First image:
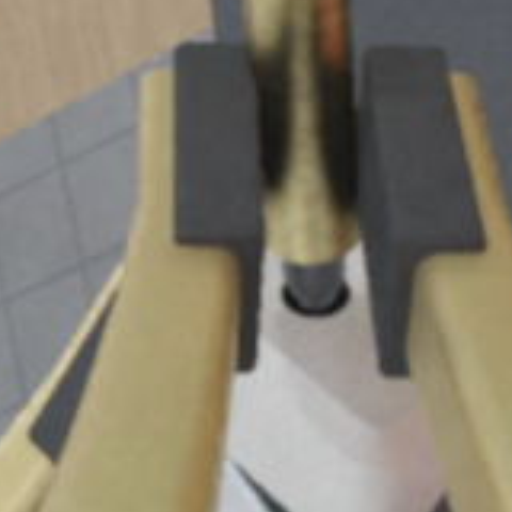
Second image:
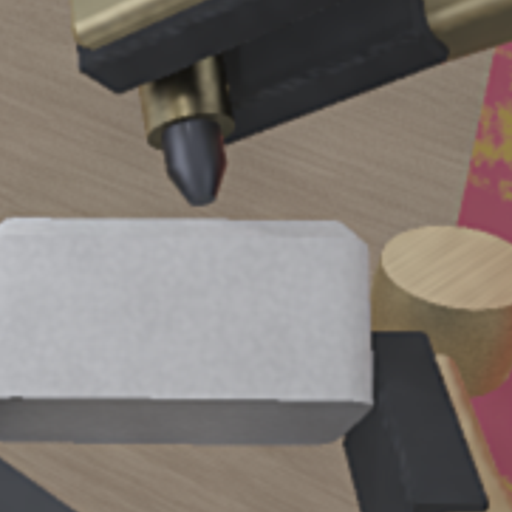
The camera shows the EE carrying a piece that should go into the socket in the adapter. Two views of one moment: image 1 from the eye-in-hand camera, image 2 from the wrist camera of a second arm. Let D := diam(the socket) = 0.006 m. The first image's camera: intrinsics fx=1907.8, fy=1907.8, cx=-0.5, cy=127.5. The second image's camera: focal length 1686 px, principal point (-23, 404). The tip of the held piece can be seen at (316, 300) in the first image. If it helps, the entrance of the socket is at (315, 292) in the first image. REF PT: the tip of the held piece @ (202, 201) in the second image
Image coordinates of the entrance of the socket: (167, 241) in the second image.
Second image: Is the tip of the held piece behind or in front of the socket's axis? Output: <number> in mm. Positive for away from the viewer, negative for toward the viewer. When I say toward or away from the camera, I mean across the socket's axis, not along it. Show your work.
The second image: tip at (202, 201), socket at (167, 241)
The first image: tip at (316, 300), socket at (315, 292)
Let g be the gap along the axis, d the offset away from the second image's camera, and s the offset to the right in the second image
s ≈ 3.1 mm
In the second image it looks 3.5 mm out along the axis: 0.96 g - 0.28 d = 3.5
In the first image it looks 0.0 mm across the axis (right is positive): 0.81 d + 0.59 s = 0.0
Solving: g = 3.0 mm, d = -2.3 mm
Final answer: -2.3
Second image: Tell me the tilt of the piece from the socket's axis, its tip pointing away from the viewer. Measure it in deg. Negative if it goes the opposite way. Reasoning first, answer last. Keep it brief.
Tip at (202, 201)
10 mm back along its center line: (184, 98)
If it were straight, that would be at (201, 93)
The difference has a component of 2.4 px away from the viewer
At about 4.11 px/mm, that's 2.4 / 4.11 = 0.6 mm
Its back end leans asin(0.6 / 10) = 3° that way, so its tip points toward the viewer
Final answer: -3
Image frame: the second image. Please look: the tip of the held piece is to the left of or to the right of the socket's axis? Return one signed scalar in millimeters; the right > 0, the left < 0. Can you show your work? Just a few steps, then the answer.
Tip at (202, 201), socket at (167, 241)
Gap along the axis ≈ 3.0 mm
Pushed straight in, it lands at (202, 234)
Its miss has a component of 35.2 px to the right
Scale that way ≈ 11.37 px/mm
Offset = 35.2 / 11.37 = 3.1 mm
Final answer: 3.1
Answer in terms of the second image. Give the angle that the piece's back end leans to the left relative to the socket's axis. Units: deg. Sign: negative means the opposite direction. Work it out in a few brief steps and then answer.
Tip at (202, 201)
10 mm back along its center line: (184, 98)
If it were straight, that would be at (201, 93)
The difference has a component of 16.8 px to the left
At about 11.26 px/mm, that's 16.8 / 11.26 = 1.5 mm
Its back end leans asin(1.5 / 10) = 9° that way, so its tip points to the right
Final answer: 9
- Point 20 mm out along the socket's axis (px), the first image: (312, 113)
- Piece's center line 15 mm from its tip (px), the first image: (306, 146)
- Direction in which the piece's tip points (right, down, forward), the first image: [0.14, 0.85, 0.51]
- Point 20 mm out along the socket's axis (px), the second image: (166, 31)
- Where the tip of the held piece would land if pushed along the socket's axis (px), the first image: (316, 325)
